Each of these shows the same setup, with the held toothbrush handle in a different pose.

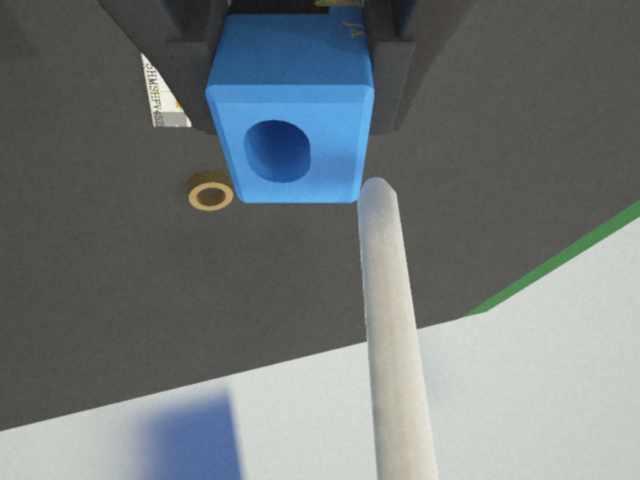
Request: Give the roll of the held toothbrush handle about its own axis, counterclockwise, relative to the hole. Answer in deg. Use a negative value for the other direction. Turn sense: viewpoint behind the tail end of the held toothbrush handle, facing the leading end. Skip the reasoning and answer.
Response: 6

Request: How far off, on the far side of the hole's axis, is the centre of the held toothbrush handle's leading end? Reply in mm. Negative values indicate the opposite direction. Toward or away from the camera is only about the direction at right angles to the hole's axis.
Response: 5.1

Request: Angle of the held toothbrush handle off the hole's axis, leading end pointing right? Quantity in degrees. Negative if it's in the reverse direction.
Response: 0
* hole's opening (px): x=278, y=154

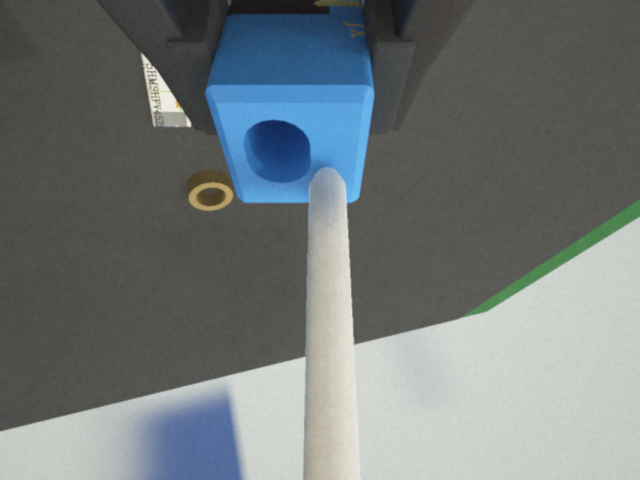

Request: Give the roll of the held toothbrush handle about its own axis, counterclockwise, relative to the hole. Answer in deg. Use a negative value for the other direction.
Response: 1

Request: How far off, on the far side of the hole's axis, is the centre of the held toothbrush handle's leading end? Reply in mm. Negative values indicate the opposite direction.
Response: 6.0

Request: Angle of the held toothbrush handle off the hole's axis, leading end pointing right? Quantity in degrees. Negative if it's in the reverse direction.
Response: 0
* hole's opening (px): x=278, y=154

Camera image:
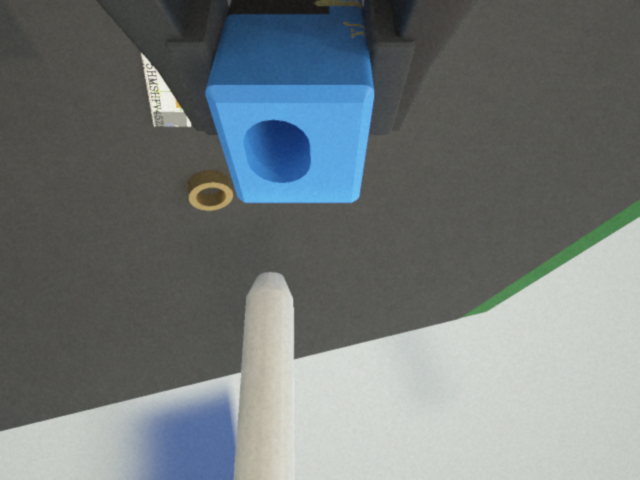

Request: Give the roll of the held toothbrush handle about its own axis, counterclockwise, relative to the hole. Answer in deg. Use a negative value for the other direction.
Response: -2

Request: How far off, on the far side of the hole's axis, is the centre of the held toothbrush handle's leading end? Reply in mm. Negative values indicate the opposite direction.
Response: 4.6

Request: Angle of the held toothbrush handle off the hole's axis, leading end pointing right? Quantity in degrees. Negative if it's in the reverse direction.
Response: -3
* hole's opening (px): x=278, y=154

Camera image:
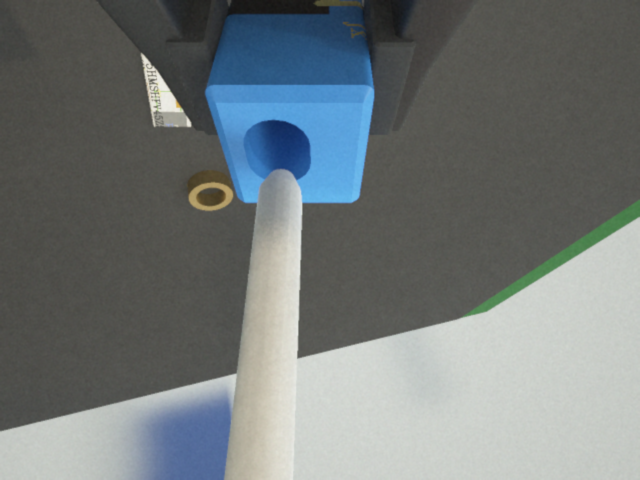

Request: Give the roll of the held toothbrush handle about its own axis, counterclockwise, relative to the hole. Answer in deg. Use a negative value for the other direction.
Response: 0

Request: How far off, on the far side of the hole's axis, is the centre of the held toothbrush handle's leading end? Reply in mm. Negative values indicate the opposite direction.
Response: -0.2

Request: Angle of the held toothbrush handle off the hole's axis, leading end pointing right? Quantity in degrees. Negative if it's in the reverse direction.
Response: 0
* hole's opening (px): x=278, y=154

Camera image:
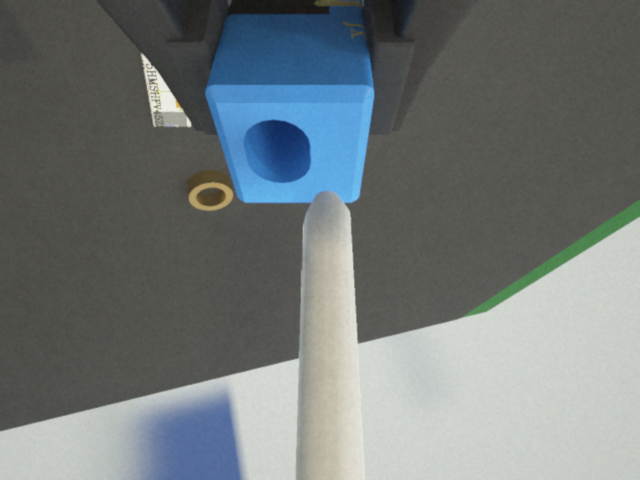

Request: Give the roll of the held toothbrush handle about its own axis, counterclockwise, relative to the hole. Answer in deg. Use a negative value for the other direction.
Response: -10

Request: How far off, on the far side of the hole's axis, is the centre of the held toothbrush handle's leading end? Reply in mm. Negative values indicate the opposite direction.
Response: -0.8

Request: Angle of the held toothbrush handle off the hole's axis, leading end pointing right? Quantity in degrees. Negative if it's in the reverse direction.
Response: 0
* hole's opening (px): x=278, y=154

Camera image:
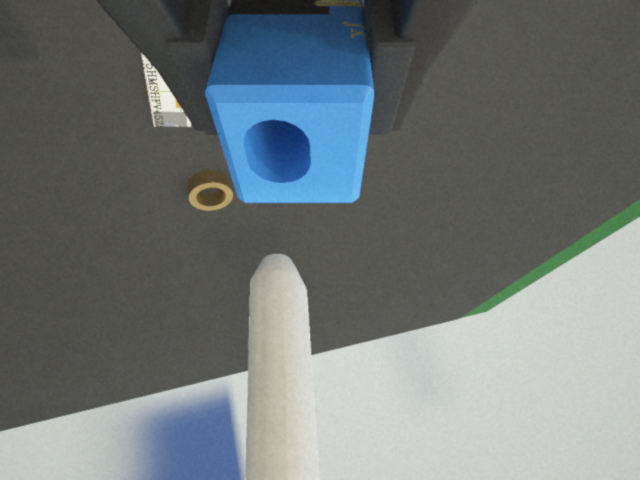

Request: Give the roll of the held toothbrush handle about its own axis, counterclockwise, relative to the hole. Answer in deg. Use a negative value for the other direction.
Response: 14

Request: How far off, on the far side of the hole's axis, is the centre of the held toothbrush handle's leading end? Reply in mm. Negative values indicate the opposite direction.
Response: 0.1

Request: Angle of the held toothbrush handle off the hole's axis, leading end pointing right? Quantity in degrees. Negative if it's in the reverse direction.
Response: -5
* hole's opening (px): x=278, y=154

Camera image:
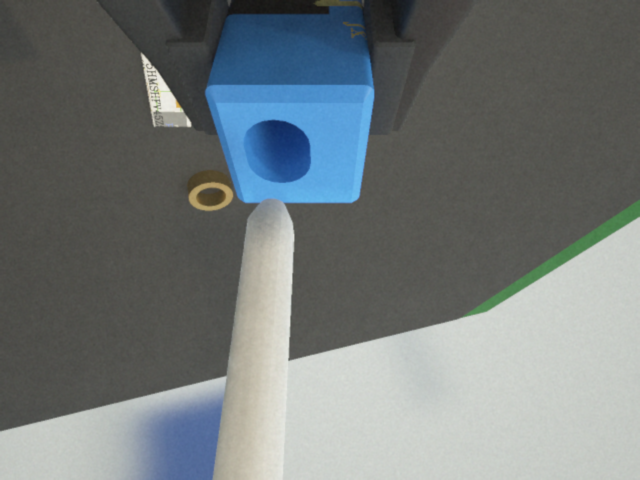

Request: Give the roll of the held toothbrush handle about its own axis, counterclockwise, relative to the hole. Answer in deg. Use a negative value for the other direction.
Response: 0

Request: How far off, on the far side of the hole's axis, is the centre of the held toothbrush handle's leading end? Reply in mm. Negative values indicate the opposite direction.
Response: 0.0

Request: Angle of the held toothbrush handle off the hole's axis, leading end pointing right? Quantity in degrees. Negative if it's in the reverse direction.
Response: 0
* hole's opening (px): x=278, y=154

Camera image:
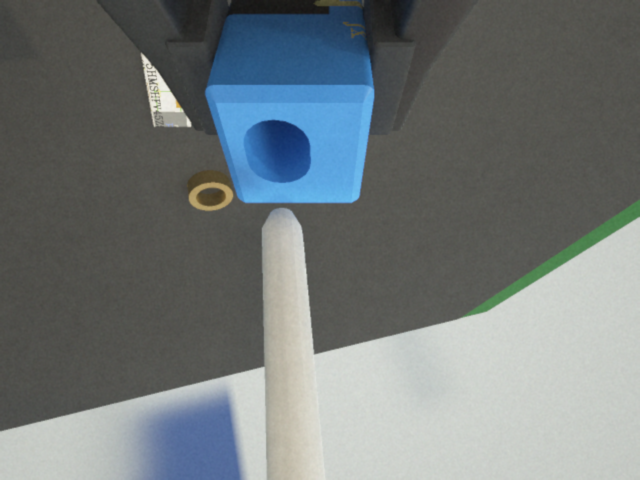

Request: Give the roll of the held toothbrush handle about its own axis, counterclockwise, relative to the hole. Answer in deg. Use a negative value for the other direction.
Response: 2

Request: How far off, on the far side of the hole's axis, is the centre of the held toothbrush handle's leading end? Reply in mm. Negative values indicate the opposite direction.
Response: 6.3

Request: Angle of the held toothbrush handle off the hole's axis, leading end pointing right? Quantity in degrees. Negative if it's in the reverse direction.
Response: -6
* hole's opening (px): x=278, y=154
